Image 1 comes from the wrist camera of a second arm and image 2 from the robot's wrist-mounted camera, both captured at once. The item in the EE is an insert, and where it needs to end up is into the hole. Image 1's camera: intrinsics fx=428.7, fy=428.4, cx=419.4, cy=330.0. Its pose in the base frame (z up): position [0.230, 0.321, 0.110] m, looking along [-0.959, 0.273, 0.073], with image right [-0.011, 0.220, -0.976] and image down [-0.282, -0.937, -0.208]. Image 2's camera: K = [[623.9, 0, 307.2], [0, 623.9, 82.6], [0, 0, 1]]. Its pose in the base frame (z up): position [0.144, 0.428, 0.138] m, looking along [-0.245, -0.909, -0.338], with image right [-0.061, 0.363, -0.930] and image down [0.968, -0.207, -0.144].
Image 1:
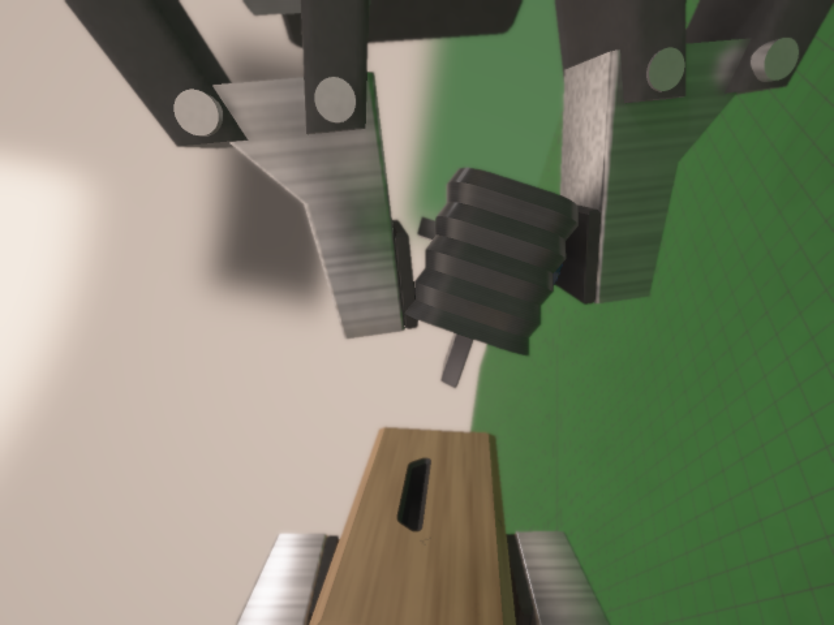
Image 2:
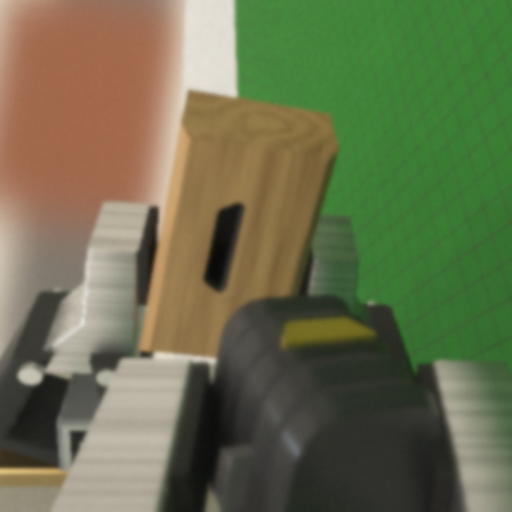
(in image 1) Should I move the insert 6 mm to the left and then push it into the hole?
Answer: No. Swing the insert's tail end 18.0° to the left and 12.5° toward the viewer, pivoting on its tip. Then make that move, and push it straight in.
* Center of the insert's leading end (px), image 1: [448, 374]
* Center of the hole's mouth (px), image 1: [414, 490]
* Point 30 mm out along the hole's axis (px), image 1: [414, 338]
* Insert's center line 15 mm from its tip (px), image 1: [478, 288]
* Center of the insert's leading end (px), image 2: [256, 350]
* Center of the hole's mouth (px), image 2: [222, 248]
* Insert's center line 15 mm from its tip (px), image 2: [299, 420]
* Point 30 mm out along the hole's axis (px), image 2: [215, 386]
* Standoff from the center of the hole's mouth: 24 mm
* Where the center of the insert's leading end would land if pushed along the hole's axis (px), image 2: [254, 249]
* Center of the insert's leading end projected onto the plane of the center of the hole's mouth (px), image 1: [445, 489]

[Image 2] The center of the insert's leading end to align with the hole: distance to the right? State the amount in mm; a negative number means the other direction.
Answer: -6

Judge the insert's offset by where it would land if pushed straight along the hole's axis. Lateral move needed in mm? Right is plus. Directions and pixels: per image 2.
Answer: -6 mm
